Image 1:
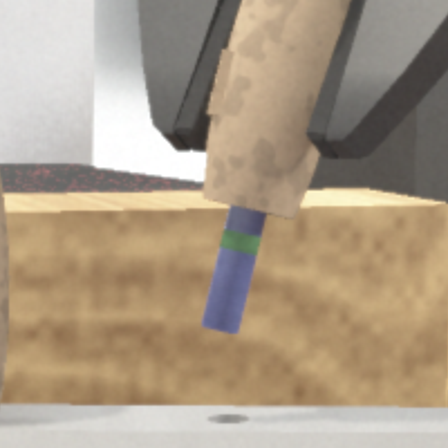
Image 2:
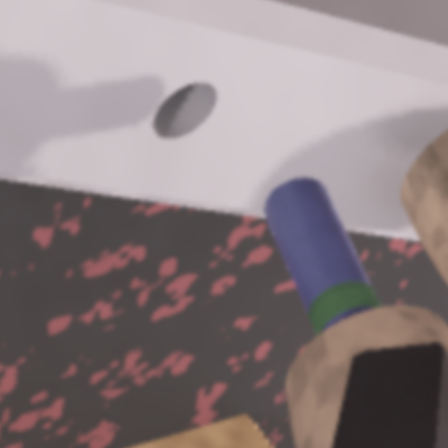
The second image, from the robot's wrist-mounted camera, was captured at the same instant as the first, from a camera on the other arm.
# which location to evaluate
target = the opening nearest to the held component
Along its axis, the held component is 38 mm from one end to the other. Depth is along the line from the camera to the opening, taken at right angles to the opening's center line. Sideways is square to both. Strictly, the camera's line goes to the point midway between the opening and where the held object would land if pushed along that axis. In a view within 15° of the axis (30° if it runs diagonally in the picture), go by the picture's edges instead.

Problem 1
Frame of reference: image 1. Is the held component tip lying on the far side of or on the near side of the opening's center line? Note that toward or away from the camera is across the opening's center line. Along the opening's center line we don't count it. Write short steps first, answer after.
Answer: Image 1: tip at [219, 330], opening at [228, 418]
Image 2: tip at [294, 200], opening at [185, 110]
Let g be the gap along the axis, d the offset away from image 1's camera, and s the offset to the right in image 1
s ≈ -1.0 mm
In image 1 it looks 8.8 mm out along the axis: 0.98 g + 0.21 d = 8.8
In image 2 it looks 1.8 mm across the axis (right is positive): -0.86 d - 0.5 s = 1.8
Solving: g = 9.3 mm, d = -1.5 mm
Answer: Near side
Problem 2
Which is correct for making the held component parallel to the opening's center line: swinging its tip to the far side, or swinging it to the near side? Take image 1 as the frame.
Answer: Far side
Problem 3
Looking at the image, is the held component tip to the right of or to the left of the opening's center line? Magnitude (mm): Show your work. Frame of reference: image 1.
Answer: Tip at [219, 330], opening at [228, 418]
Gap along the axis ≈ 9.3 mm
Pushed straight in, it lands at [218, 422]
Its miss has a component of 10.1 px left
Scale that way ≈ 10.01 px/mm
Offset = 10.1 / 10.01 = 1.0 mm
Answer: 1.0 mm left
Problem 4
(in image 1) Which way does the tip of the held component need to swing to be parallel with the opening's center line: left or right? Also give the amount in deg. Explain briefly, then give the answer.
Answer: Tip at [219, 330]
30 mm back along its center line: [289, 39]
If it were straight, that would be at [222, 28]
The difference has a component of 67.4 px right
At about 10.09 px/mm, that's 67.4 / 10.09 = 6.7 mm
Its back end leans asin(6.7 / 30) = 13° that way, so its tip points left
Answer: 13° right
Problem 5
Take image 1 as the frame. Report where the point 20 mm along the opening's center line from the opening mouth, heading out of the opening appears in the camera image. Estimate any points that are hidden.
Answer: [230, 221]
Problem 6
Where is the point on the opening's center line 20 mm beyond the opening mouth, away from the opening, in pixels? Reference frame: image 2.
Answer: [371, 352]
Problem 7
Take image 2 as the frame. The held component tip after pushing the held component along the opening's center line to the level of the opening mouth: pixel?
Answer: [210, 92]
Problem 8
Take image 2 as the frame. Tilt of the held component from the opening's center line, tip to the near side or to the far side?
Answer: Far side
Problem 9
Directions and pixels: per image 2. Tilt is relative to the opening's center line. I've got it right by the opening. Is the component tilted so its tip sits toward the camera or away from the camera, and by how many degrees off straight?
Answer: Tip away from the camera, 9°
